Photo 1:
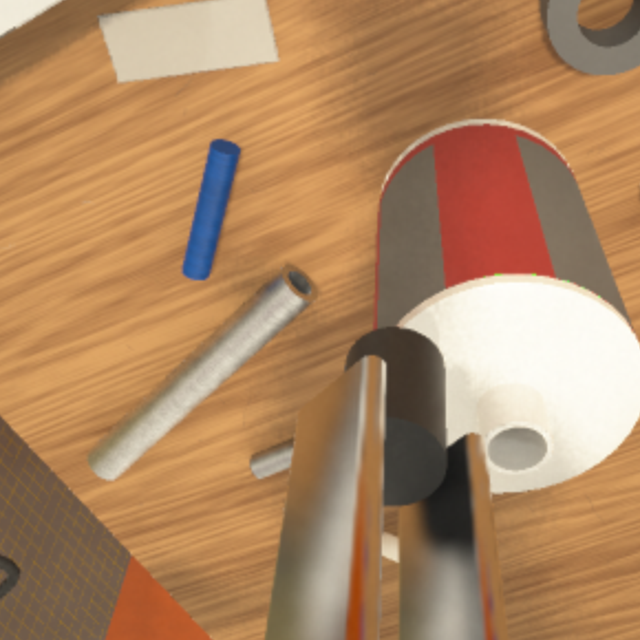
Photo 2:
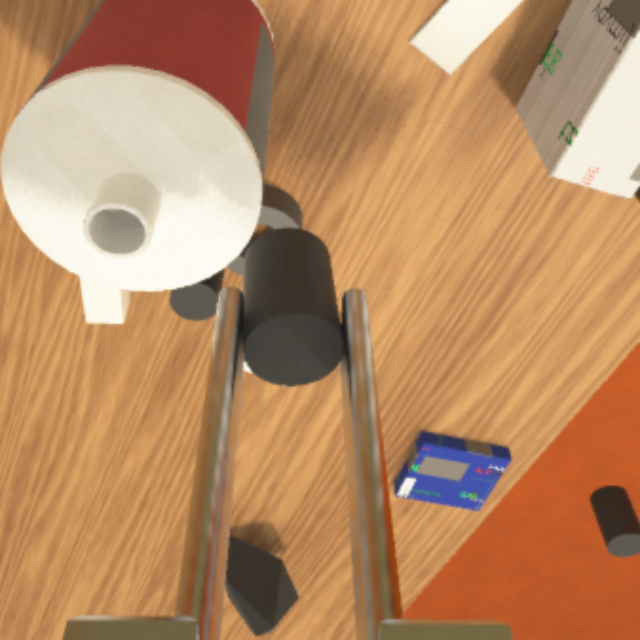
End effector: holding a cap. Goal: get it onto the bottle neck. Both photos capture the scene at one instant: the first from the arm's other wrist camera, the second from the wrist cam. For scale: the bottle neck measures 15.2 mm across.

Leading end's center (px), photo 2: (287, 261)
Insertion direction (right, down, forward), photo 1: [0.00, -0.54, 0.84]
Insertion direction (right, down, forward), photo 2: [0.01, -0.53, 0.85]
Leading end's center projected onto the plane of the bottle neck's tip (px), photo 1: (395, 344)
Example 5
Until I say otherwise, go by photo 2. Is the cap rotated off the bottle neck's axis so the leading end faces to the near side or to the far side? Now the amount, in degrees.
0 degrees
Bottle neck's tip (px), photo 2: (117, 231)
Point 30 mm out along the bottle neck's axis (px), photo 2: (81, 327)
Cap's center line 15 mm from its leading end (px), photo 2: (290, 310)
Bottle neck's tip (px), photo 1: (517, 449)
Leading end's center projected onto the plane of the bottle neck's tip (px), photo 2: (287, 241)
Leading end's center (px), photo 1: (395, 368)
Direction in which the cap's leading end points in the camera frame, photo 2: [-0.06, -0.54, 0.84]
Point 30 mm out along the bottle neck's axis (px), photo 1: (537, 569)
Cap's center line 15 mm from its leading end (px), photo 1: (391, 420)
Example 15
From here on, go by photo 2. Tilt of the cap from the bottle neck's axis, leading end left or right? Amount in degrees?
Left, 4 degrees
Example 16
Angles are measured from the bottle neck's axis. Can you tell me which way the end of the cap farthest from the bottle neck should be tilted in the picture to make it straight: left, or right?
Left
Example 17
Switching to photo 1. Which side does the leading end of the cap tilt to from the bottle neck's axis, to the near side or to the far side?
Far side
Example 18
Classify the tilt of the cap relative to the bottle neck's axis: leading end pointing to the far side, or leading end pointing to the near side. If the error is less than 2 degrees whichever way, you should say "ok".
Far side
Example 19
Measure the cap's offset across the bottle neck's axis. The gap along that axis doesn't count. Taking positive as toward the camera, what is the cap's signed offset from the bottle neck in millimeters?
+30.0 mm
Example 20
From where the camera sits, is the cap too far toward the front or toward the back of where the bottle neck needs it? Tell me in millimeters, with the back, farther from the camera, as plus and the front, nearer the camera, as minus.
-30.0 mm
